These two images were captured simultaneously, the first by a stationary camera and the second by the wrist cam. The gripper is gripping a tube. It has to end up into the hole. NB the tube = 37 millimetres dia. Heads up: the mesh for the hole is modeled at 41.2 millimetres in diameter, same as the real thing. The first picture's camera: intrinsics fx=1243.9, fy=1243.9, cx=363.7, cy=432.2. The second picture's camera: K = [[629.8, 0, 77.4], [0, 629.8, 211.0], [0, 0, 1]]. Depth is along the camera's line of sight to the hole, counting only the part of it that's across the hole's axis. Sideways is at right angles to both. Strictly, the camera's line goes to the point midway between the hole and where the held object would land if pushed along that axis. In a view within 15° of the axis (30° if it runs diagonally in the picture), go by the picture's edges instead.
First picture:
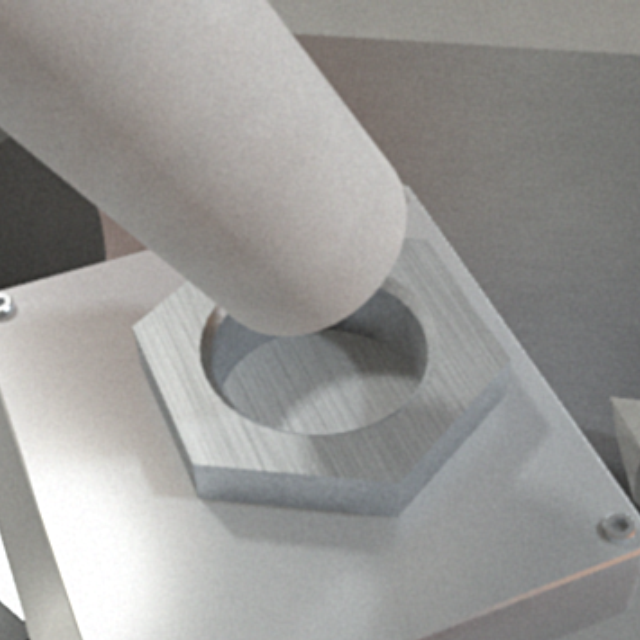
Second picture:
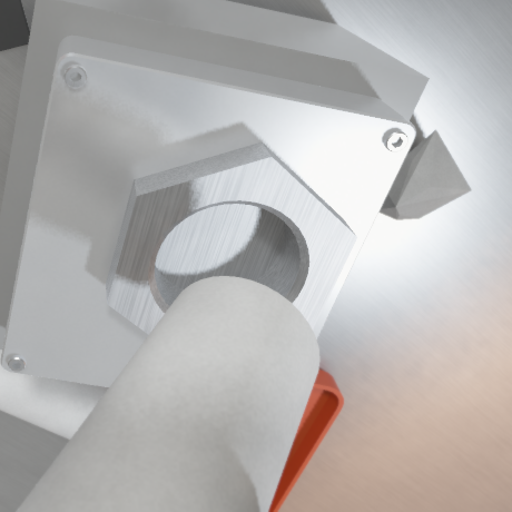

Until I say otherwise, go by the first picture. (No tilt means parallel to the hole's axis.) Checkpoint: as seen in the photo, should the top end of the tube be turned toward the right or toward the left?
right
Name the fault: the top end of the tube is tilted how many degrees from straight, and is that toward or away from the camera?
17.3 degrees toward the camera
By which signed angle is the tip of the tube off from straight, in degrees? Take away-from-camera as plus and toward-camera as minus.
+17.3°
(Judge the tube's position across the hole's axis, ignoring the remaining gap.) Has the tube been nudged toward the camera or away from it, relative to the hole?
Toward it
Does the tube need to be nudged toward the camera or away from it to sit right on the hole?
Away from it
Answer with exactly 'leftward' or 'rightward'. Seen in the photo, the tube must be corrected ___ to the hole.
rightward
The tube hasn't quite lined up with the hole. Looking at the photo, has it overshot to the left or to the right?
It has overshot to the left.
